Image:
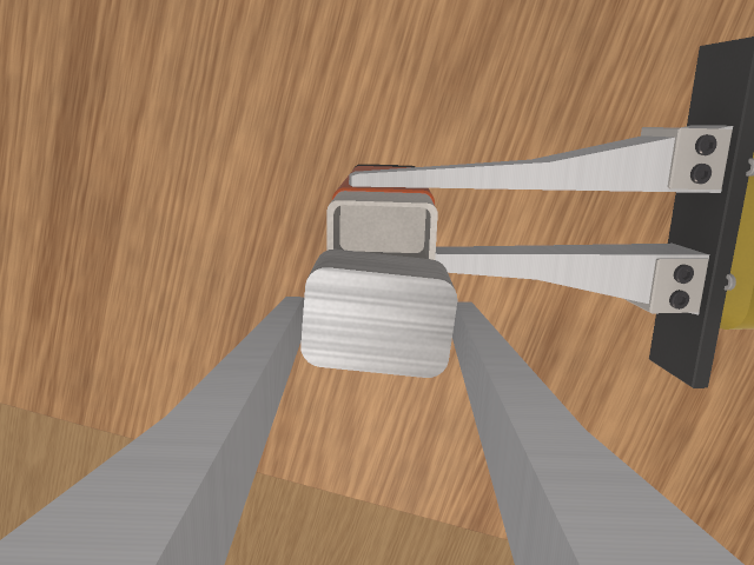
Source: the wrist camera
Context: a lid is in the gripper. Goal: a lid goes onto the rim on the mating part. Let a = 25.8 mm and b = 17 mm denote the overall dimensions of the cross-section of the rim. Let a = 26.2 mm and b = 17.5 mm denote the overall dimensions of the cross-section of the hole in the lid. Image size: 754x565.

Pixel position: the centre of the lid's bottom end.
(378,298)

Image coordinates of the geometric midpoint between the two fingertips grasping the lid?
(378,315)

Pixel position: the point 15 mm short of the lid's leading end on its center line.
(378,320)

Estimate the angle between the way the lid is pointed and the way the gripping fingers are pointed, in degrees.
0 degrees

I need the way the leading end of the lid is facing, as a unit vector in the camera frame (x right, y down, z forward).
[0.01, -0.26, 0.97]

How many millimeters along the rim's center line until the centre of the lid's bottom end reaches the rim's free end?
Can't tell exactly from nearly end-on: about 9 to 24 mm. A look from the side would help.

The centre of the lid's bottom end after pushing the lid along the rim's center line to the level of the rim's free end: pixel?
(379,283)

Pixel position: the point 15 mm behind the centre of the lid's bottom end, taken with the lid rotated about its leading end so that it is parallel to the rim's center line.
(377,320)

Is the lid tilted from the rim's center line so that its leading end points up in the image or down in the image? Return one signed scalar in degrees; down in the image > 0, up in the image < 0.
0

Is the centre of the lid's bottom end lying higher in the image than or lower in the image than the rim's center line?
lower

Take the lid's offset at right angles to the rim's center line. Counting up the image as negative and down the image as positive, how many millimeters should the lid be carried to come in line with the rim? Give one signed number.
-11.2 mm

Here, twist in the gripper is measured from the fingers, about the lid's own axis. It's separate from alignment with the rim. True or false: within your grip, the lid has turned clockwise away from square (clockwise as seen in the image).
True

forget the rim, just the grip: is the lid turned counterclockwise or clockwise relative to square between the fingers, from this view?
clockwise

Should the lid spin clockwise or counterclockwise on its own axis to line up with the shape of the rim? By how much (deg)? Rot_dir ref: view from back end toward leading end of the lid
counterclockwise, 4 degrees

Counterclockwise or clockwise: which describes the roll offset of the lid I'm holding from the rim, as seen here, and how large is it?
Clockwise, 4°.
